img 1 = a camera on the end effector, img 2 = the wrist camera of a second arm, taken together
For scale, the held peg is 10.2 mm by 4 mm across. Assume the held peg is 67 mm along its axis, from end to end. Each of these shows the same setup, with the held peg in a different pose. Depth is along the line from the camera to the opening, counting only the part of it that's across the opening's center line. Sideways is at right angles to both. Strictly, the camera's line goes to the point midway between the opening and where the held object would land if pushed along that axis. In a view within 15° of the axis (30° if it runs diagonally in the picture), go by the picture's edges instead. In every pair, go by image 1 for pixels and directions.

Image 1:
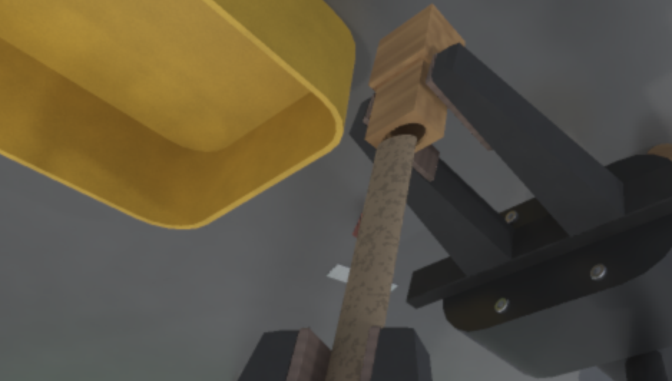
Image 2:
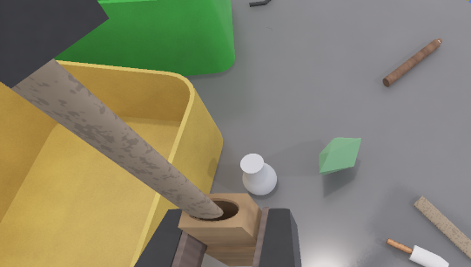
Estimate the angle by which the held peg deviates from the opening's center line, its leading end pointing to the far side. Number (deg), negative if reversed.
0
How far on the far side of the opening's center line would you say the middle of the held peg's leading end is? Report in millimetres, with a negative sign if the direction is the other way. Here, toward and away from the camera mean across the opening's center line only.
+2.1
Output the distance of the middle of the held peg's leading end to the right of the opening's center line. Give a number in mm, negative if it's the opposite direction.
-1.3
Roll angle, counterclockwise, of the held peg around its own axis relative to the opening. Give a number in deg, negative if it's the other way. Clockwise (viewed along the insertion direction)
-10
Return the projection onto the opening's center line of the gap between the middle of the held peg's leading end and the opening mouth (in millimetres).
0.2 mm

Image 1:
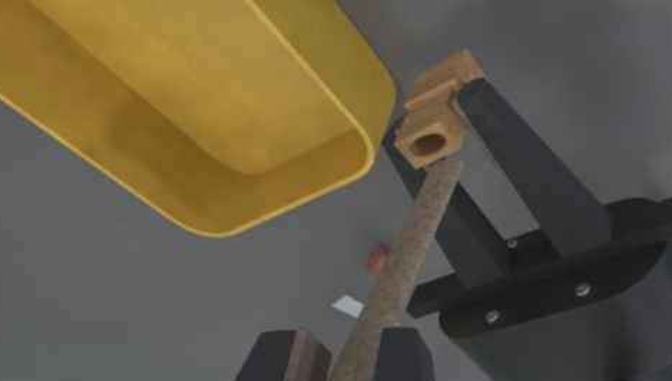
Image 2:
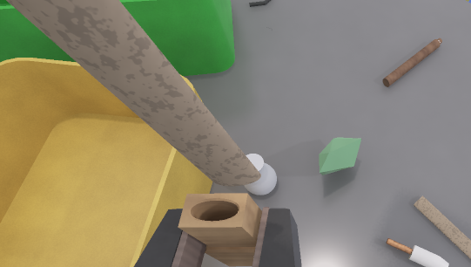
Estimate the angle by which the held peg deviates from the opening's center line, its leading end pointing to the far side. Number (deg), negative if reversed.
-4
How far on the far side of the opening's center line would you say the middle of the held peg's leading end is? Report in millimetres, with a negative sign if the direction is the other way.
-9.6
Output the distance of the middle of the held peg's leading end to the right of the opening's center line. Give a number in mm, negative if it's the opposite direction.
+6.2
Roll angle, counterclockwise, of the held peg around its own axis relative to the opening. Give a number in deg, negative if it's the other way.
0
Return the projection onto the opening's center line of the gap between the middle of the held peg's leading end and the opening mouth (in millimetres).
16.1 mm

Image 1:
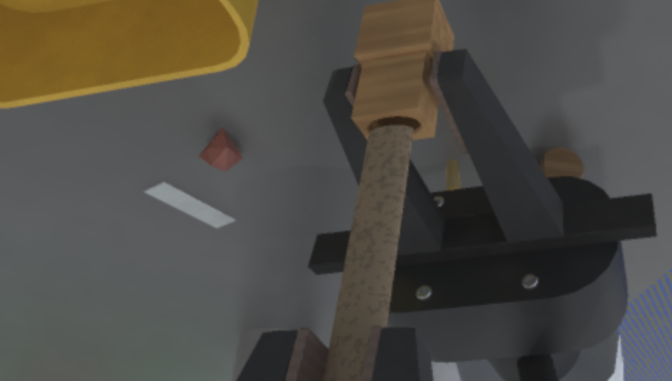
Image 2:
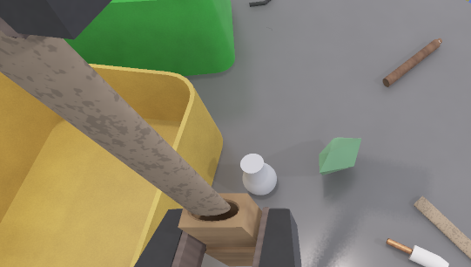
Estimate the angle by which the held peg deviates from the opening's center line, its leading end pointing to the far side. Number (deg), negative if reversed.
0
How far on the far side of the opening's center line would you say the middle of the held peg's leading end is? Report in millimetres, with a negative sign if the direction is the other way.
+0.3
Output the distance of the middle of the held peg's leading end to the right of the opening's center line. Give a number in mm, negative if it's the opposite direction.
-0.4
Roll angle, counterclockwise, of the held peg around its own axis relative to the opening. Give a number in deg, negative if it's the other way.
0
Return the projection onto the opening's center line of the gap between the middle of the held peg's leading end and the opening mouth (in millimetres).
1.3 mm

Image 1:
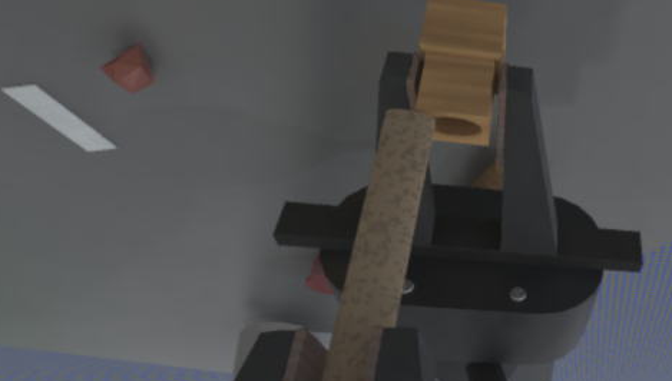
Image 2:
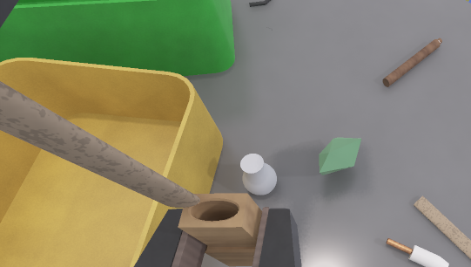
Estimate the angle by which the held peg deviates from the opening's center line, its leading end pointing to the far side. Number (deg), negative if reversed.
-6
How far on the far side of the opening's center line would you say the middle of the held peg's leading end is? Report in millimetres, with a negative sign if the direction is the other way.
-0.6
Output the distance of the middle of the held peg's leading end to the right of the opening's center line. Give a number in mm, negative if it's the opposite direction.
-8.9
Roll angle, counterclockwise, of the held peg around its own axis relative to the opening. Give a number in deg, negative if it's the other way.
-4
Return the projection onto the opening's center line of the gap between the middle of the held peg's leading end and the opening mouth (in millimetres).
0.4 mm

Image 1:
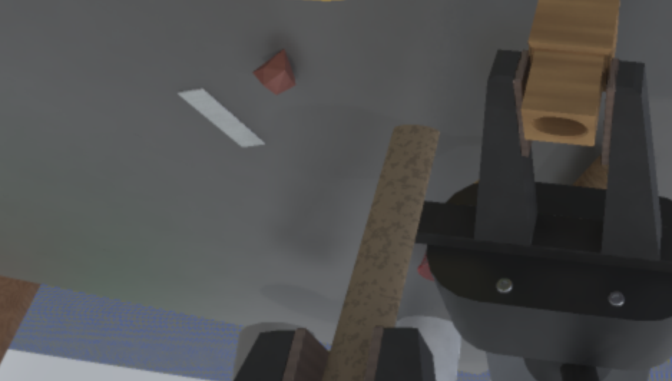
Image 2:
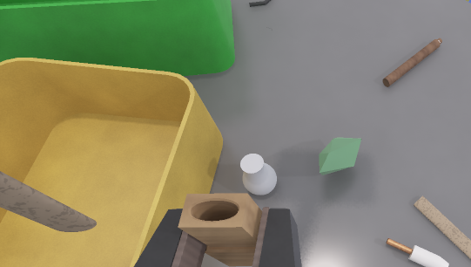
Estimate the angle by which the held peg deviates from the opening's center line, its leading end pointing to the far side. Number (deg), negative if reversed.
+2
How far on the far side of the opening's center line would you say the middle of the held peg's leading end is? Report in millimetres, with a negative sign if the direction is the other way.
+14.1
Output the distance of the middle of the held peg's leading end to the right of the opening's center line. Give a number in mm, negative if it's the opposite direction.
-28.4
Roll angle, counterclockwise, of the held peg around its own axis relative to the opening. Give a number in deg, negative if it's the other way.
0
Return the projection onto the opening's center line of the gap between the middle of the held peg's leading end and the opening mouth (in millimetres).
1.2 mm

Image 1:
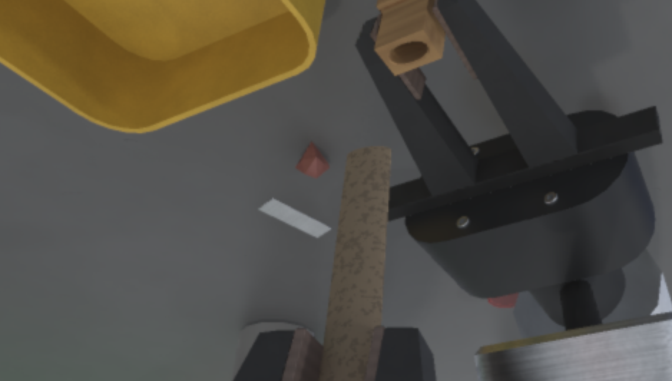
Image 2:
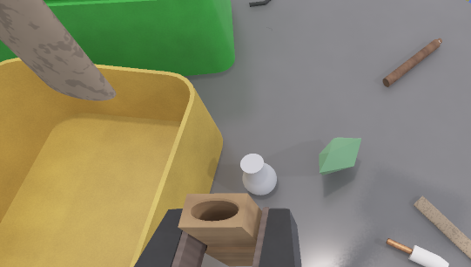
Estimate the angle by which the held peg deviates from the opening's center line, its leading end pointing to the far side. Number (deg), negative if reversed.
+6
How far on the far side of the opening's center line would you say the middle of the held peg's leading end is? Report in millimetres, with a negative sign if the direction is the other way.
-0.2
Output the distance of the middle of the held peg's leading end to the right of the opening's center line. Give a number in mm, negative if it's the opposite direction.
-4.2
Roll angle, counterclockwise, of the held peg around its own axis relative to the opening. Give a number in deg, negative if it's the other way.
-15
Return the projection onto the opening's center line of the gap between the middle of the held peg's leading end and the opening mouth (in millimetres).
38.2 mm
